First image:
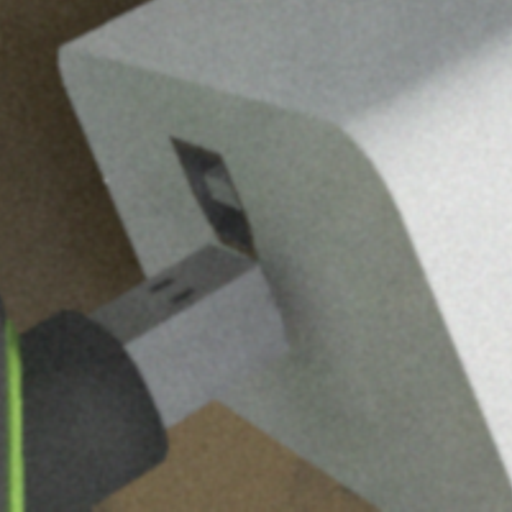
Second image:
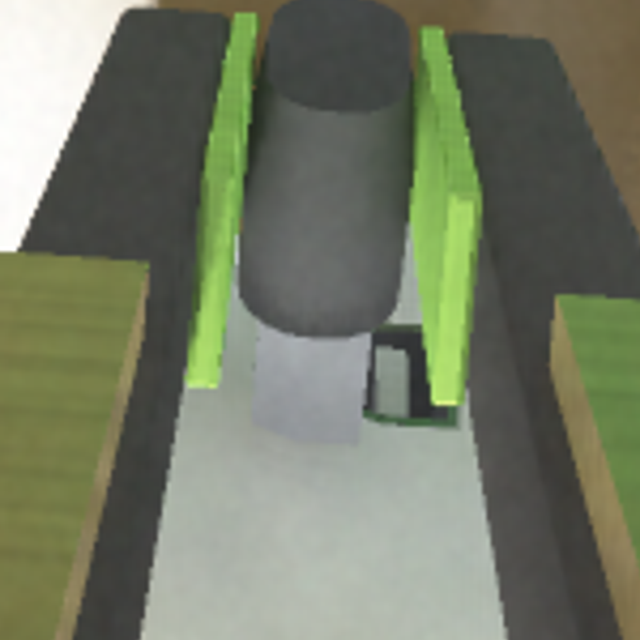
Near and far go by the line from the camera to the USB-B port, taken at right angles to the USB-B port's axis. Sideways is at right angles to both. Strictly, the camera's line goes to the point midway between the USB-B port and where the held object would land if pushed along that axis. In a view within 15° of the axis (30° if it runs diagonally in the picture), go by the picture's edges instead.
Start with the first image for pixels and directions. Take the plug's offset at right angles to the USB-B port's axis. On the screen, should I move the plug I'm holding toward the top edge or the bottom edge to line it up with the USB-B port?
top

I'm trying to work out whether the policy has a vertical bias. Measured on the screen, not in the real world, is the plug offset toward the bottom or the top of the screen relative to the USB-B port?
Bottom

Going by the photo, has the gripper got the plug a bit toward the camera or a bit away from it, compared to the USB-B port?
A bit toward the camera, 2.1 mm.

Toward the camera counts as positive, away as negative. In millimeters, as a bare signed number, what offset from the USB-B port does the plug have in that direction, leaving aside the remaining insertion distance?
2.1

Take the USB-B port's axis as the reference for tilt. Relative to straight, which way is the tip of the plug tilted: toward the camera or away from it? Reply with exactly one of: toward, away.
away

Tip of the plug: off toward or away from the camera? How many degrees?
Away, 2°

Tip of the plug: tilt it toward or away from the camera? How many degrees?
Toward, 2°
